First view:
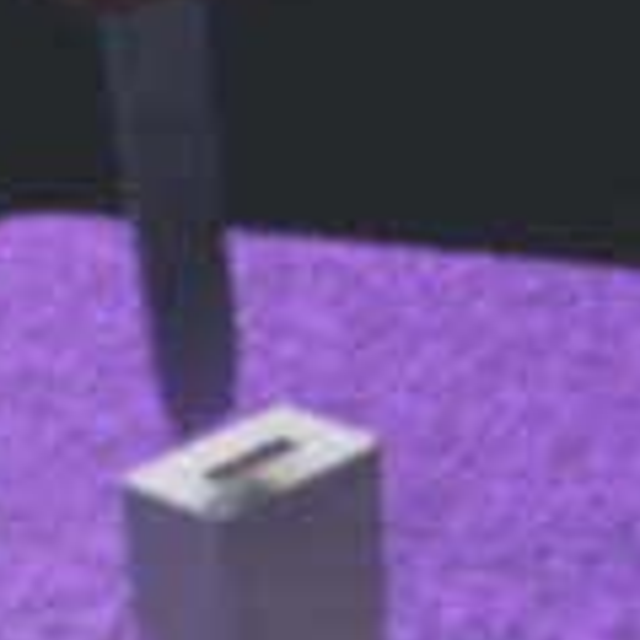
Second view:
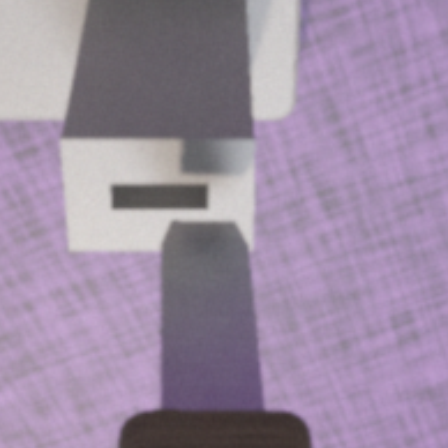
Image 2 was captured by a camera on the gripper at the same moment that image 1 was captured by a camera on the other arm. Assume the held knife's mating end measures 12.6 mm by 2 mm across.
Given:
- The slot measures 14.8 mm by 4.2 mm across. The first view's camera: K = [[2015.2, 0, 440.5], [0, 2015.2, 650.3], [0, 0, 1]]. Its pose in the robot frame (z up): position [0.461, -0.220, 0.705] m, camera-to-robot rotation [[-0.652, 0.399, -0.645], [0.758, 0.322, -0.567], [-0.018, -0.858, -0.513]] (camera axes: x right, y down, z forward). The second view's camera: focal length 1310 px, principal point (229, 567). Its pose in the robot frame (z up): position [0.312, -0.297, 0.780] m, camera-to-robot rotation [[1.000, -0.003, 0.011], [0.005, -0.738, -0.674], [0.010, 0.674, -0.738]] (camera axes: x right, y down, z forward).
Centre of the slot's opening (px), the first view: (252, 459)
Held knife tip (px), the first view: (204, 428)
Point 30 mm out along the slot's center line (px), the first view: (235, 228)
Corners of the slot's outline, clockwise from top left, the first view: (197, 475), (281, 435), (305, 444), (221, 484)
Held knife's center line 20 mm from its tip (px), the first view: (184, 272)
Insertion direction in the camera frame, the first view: [0.02, 0.86, 0.51]
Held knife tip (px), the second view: (203, 223)
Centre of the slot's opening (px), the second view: (159, 196)
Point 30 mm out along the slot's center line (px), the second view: (153, 301)
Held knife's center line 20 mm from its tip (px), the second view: (206, 296)
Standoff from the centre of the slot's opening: 6.3 mm
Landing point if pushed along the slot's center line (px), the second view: (203, 203)
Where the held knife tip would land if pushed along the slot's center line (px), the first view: (208, 475)

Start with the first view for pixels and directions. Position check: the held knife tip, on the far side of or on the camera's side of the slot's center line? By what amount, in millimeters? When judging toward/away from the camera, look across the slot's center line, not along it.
3.6 mm to the camera's side

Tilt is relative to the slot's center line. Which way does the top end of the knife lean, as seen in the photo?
Left

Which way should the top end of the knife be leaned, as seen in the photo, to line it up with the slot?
Right

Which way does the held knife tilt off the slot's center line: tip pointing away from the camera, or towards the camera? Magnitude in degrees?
0 deg
